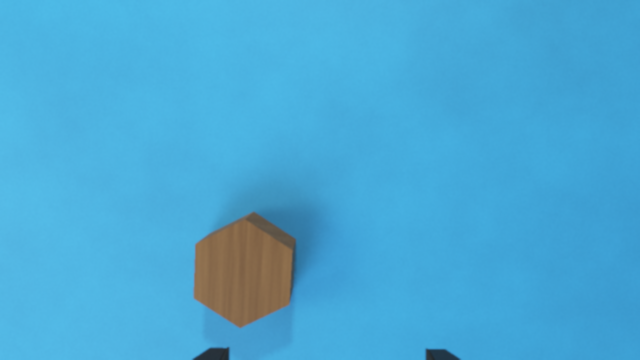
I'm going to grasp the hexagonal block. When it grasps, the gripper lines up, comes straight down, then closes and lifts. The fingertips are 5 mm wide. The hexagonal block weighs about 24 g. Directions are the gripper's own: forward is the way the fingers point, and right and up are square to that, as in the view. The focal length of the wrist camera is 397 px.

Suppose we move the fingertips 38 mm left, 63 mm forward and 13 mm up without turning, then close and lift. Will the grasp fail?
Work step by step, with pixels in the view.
Open fingertips: (184, 261) and (317, 261)
Their height above the table: 12 mm
Way in: clear.
The fingers overlap it by 10 mm from their tips.
Width at the pads: 45 mm
Once gripped, the pads press on it head-on.
Weight: about 24 g
Center of mass: (247, 267), 3 mm horizontally from the middle of where it's gripped
The pads can hold that.
Answer: No.

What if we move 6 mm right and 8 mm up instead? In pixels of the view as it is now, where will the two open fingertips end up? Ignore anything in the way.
(248, 330) and (444, 331)

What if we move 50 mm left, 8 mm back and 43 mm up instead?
(59, 235) and (271, 235)
